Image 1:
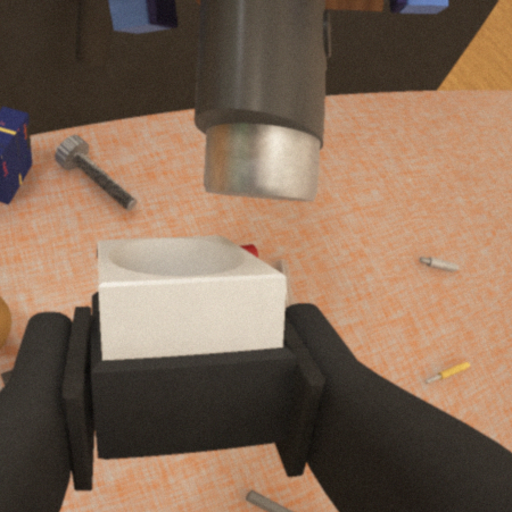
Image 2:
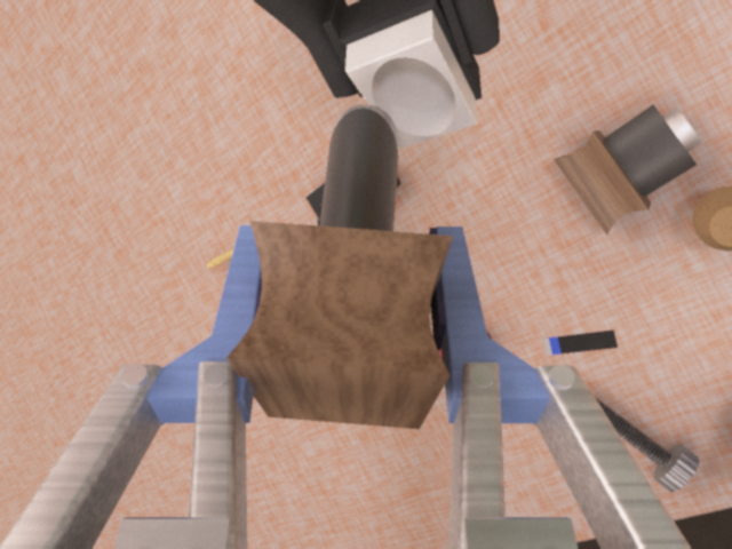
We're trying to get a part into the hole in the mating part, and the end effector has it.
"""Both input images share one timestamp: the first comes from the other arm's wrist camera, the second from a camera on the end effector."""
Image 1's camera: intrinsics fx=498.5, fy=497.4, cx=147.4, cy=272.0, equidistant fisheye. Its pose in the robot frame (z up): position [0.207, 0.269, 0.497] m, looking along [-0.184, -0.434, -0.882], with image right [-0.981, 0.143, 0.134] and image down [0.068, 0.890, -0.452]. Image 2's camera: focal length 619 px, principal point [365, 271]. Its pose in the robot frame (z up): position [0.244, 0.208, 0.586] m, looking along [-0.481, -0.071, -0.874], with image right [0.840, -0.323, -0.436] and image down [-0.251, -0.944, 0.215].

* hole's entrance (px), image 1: [175, 253]
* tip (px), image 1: [261, 196]
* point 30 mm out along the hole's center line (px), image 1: [170, 51]
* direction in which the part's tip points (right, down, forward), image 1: [-0.06, 0.99, 0.14]
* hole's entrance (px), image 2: [414, 99]
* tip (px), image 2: [365, 134]
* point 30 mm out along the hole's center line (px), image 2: [415, 193]
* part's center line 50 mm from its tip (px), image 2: [348, 320]
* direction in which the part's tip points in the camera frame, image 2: [0.08, -0.91, 0.40]
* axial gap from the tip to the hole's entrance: 8 mm
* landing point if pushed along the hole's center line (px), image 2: [366, 110]
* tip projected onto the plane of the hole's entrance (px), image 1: [260, 253]
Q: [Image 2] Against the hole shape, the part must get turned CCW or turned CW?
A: CCW
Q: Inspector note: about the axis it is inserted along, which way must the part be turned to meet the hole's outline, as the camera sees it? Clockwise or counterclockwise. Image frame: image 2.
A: counterclockwise
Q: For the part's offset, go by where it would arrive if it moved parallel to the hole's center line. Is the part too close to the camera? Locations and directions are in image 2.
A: No.
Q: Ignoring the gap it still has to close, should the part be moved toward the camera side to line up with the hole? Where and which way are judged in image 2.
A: Yes
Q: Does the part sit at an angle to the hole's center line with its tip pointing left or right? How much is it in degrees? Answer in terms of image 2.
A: right, 3 degrees
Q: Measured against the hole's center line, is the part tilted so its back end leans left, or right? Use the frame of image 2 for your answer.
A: left
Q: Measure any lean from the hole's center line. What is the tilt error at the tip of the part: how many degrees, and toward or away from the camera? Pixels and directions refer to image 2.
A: 7° toward the camera
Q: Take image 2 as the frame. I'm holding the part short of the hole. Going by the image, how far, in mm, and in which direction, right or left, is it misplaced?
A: 12 mm, left
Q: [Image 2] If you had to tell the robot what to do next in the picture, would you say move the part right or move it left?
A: I'd say move it right.
